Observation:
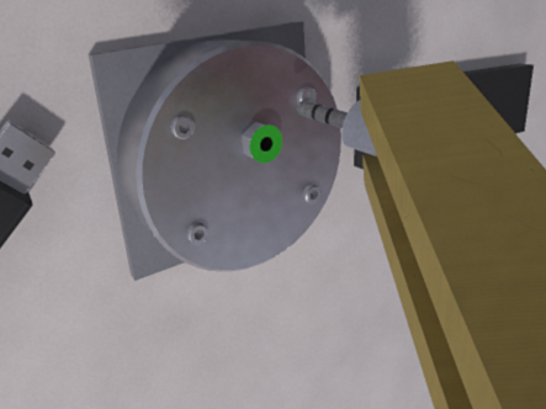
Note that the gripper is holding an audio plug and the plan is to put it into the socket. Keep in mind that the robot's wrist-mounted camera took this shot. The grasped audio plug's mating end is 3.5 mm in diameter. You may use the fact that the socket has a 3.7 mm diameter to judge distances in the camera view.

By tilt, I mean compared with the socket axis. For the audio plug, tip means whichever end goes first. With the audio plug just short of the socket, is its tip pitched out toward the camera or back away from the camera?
Out toward the camera
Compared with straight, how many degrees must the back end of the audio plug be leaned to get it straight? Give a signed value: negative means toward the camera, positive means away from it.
-19°
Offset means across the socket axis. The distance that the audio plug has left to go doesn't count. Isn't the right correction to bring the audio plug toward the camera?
Yes
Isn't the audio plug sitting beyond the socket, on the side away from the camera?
Yes
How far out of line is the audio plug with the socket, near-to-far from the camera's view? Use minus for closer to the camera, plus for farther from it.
+1.4 mm
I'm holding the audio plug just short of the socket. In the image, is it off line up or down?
up
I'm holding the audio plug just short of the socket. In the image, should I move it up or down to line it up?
down
